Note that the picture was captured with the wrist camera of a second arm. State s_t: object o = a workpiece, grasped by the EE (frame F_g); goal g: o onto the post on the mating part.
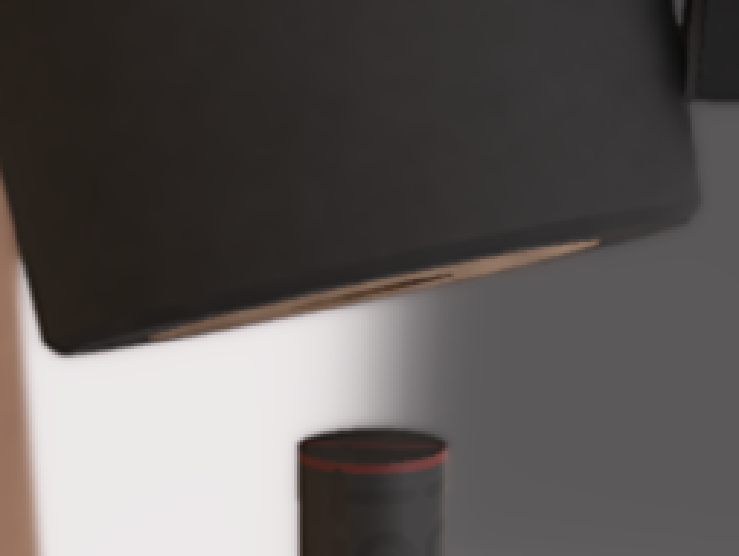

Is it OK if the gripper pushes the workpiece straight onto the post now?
Not yet. Swing the workpiece's rear end 11.3° right and 11.3° to the near side, pivoting on its leading end. Move the workpiece 1.5 mm to the near side. Then guide it straight on.
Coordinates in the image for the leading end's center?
(371, 291)
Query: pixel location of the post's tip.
(371, 444)
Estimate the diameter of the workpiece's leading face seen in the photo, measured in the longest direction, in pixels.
673 px
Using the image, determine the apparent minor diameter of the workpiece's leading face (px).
27 px
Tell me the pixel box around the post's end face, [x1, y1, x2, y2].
[295, 426, 448, 464]
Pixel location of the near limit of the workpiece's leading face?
(356, 280)
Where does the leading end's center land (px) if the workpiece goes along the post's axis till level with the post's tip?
(372, 438)
